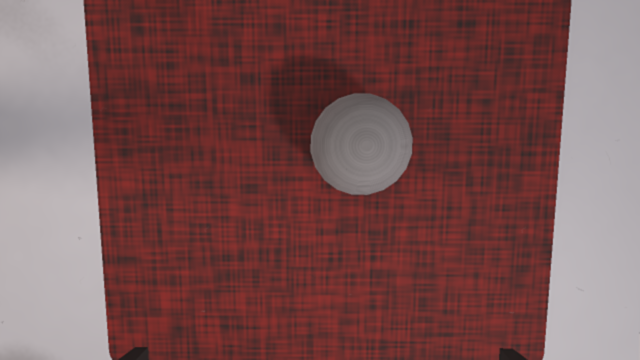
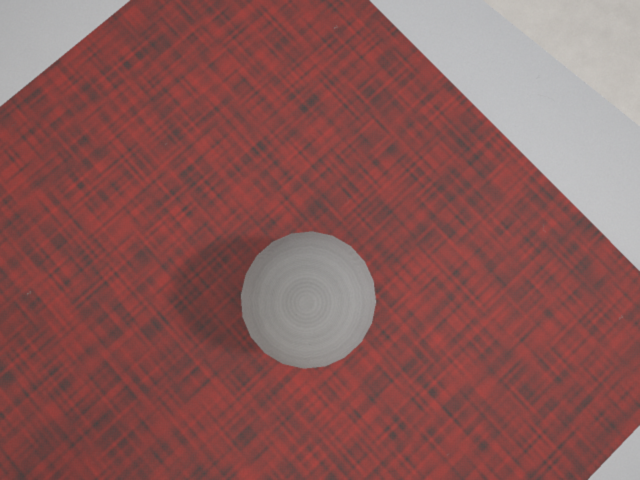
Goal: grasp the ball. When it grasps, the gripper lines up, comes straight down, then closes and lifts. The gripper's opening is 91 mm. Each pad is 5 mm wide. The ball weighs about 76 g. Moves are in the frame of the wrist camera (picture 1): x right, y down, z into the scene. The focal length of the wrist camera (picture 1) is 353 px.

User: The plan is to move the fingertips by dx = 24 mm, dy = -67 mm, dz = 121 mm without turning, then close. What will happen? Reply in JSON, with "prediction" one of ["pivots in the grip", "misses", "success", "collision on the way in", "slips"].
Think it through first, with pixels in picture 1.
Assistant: Open fingertips: (285, 145) and (436, 145)
Their height above the table: 38 mm
Way in: clear.
The fingers overlap it by 24 mm from their tips.
Width at the pads: 59 mm
Once gripped, the pads press on it about 10° from head-on.
Weight: about 76 g
Center of mass: (360, 144), 1 mm horizontally from the middle of where it's gripped
The pads can hold that.
Answer: {"prediction": "success"}

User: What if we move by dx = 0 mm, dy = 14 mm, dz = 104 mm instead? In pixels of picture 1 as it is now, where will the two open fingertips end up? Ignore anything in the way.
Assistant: (239, 287) and (403, 288)

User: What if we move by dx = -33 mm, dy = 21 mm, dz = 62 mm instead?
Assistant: (143, 333) and (351, 334)
